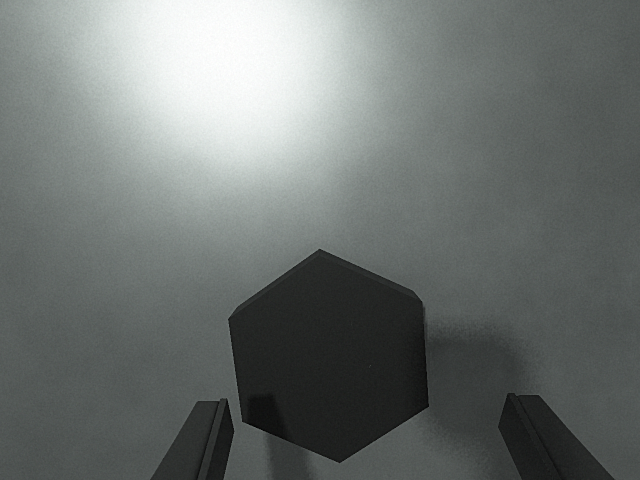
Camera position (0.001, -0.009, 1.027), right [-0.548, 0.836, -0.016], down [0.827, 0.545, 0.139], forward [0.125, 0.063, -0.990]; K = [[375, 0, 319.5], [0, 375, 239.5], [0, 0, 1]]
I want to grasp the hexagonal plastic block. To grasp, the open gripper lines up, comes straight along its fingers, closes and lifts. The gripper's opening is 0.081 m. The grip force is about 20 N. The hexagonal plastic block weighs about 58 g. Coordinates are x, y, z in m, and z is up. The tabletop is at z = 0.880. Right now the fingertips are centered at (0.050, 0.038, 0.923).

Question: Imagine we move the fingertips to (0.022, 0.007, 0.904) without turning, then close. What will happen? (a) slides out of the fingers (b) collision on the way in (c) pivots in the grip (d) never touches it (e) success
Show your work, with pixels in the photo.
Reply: Open fingertips: (211, 272) and (452, 266)
Their height above the table: 0.024 m
Way in: clear.
Between the pads: nothing. They close 0.007 m short of it.
Answer: d

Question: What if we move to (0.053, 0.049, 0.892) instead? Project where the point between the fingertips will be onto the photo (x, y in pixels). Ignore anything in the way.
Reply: (376, 386)

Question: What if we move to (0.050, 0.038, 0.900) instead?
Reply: (359, 374)

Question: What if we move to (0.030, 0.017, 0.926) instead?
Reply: (346, 328)

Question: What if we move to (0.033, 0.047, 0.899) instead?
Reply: (405, 350)
